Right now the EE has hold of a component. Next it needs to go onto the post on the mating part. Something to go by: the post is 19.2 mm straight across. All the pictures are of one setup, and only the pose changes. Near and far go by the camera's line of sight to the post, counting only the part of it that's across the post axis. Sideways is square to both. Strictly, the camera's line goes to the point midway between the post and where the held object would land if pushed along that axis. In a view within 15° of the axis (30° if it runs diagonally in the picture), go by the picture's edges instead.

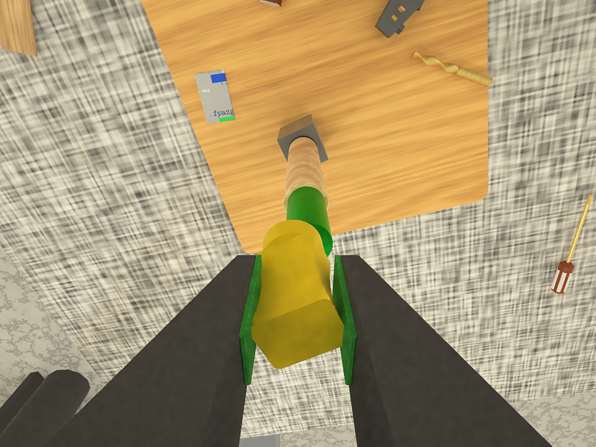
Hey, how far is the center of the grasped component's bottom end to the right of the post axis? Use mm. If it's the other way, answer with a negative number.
-6.4
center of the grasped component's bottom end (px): (292, 245)
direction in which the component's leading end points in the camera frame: [-0.06, -0.45, 0.89]

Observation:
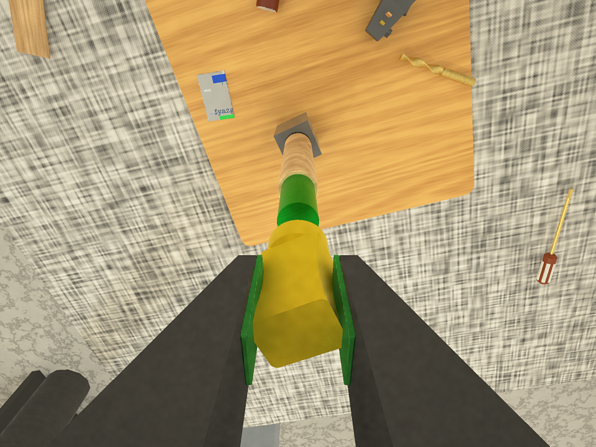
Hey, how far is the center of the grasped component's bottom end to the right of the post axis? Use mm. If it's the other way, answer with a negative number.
0.0
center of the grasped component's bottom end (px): (298, 246)
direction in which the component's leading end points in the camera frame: [0.00, -0.45, 0.89]

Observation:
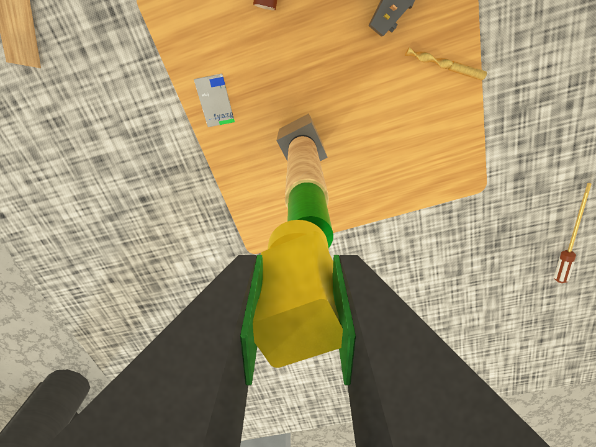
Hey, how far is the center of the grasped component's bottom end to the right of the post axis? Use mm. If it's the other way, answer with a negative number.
-5.0
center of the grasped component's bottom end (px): (298, 246)
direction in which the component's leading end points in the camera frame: [0.00, -0.45, 0.89]

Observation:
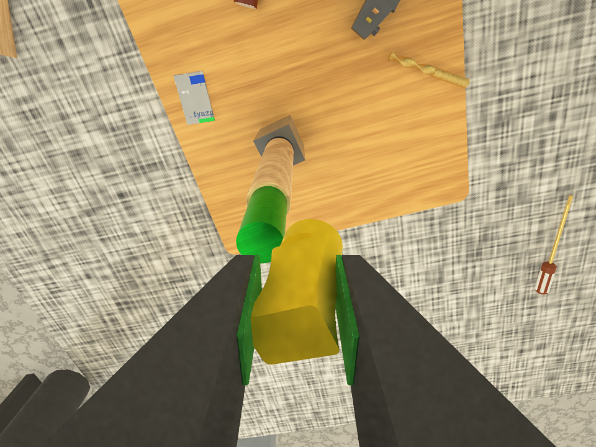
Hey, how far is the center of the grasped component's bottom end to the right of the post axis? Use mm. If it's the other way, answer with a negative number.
20.7
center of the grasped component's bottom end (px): (312, 244)
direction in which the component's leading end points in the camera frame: [0.18, -0.48, 0.86]

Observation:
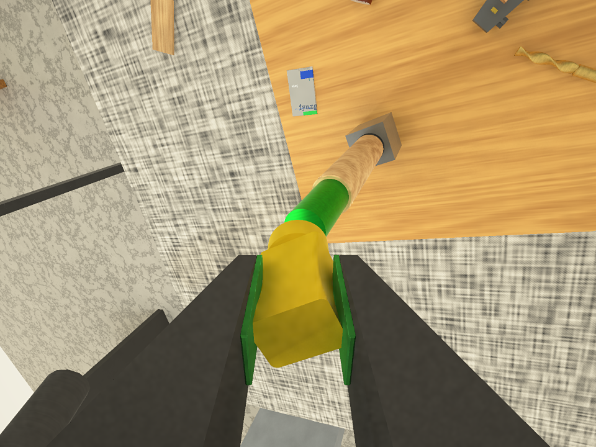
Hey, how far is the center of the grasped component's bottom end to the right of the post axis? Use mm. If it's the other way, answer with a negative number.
2.1
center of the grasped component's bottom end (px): (298, 246)
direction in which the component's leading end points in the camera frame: [0.00, -0.45, 0.89]

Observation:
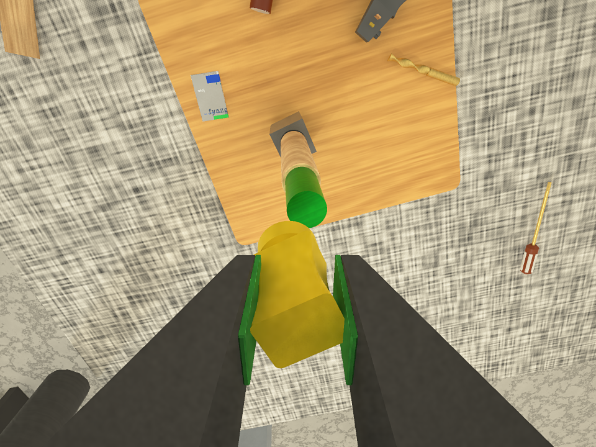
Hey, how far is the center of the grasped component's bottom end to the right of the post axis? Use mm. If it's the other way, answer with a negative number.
-10.3
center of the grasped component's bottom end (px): (287, 247)
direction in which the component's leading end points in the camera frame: [-0.12, -0.42, 0.90]

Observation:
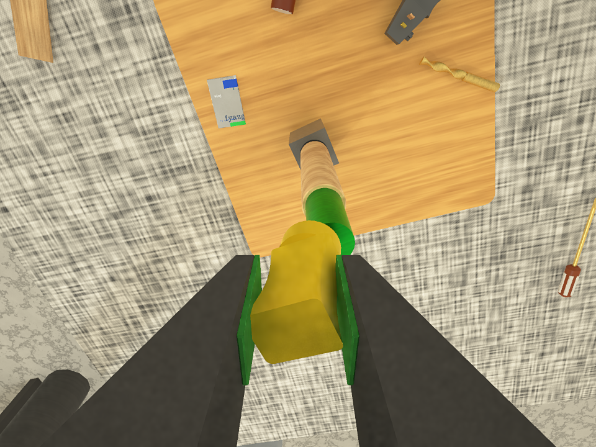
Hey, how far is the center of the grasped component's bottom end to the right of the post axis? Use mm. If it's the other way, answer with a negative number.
-8.1
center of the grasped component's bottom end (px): (311, 247)
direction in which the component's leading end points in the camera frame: [0.15, -0.43, 0.89]

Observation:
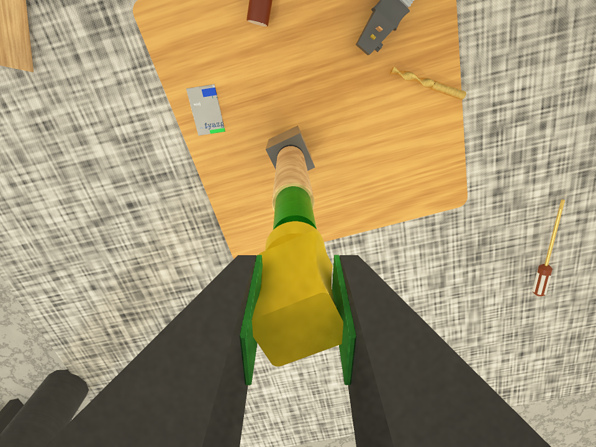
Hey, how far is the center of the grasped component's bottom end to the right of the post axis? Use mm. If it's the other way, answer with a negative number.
-0.3
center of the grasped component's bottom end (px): (295, 248)
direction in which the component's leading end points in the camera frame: [-0.03, -0.40, 0.91]
